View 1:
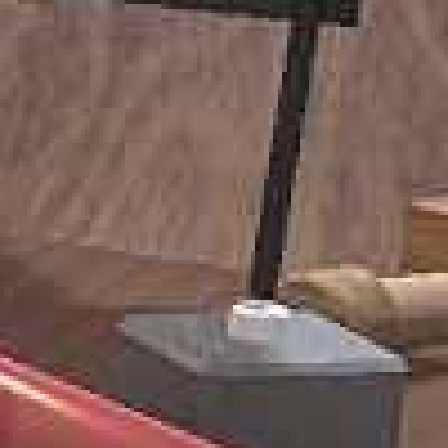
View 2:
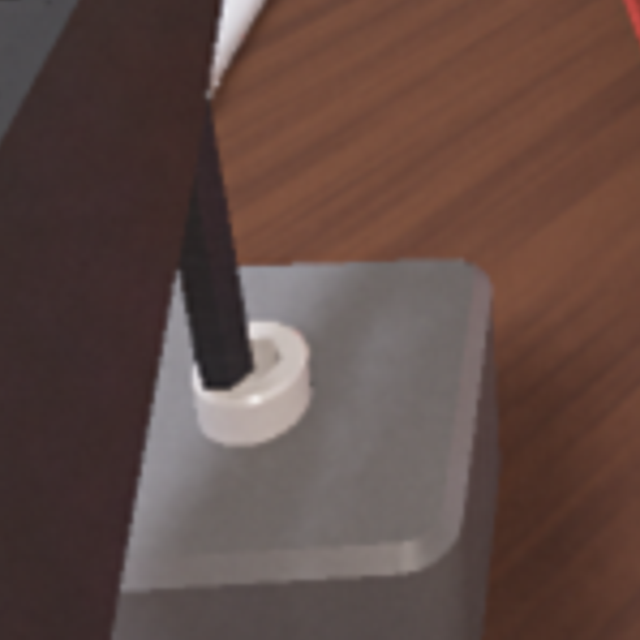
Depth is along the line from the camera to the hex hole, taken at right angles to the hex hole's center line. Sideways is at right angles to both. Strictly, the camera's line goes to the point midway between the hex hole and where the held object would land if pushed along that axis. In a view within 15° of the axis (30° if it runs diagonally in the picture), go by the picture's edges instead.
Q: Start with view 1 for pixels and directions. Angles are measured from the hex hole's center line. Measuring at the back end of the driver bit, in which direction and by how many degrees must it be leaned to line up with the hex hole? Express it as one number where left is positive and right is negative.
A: +2.5°
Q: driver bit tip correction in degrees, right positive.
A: 2.5
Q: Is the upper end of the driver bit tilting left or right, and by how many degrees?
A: Right, 2.5 degrees
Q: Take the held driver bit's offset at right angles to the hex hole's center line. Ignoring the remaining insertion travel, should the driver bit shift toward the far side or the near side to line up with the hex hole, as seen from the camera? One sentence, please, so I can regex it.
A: It should shift toward the near side.
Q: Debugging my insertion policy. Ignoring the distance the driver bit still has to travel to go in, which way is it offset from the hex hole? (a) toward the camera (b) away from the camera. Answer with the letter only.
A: b
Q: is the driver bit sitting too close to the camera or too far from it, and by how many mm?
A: too far from the camera, 2.6 mm
